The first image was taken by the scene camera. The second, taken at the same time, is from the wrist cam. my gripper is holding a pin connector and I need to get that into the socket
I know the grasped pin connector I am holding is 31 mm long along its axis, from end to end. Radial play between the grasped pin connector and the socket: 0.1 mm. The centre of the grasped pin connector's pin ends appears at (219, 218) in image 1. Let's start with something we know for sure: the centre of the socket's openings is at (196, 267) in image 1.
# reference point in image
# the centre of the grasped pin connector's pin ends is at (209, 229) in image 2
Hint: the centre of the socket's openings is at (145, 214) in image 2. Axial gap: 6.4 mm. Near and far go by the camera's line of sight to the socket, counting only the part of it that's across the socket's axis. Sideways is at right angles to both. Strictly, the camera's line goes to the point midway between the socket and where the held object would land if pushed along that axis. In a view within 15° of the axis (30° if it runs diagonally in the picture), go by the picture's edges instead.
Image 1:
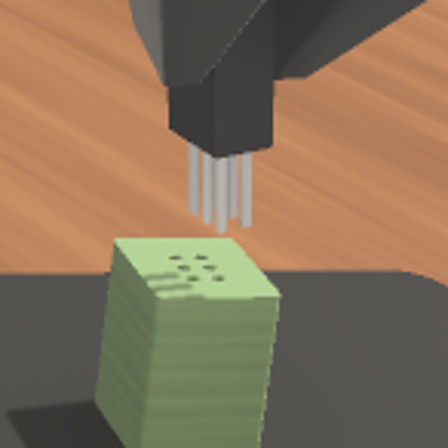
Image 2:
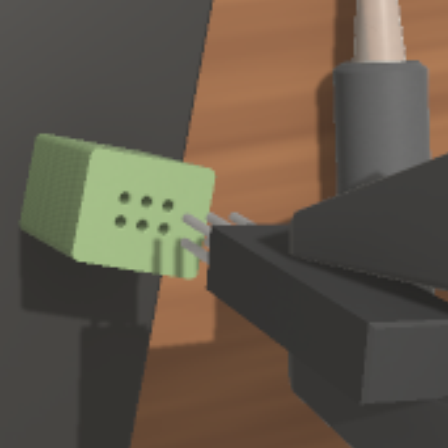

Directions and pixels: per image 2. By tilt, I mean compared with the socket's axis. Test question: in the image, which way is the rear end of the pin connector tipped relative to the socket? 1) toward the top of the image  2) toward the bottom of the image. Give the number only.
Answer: 2
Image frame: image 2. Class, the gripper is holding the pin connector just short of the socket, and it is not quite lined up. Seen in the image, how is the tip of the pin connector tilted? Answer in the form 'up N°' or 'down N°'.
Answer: up 7°
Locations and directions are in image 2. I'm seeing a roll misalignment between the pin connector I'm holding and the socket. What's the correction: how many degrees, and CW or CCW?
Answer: 11° CW
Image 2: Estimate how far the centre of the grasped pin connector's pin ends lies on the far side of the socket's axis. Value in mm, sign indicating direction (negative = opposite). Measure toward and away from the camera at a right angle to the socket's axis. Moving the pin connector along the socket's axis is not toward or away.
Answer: 4
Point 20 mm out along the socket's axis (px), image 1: (222, 63)
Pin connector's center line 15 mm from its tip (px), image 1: (220, 63)
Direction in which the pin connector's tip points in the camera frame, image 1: [0.02, 0.93, 0.37]
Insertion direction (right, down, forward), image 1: [-0.10, 0.93, 0.35]
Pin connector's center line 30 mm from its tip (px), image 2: (416, 359)
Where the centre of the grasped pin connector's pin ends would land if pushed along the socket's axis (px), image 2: (178, 218)
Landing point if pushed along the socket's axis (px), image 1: (211, 283)
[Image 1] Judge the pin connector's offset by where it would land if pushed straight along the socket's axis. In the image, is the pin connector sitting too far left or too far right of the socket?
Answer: Right
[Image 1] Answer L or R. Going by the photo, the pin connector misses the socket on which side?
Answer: R
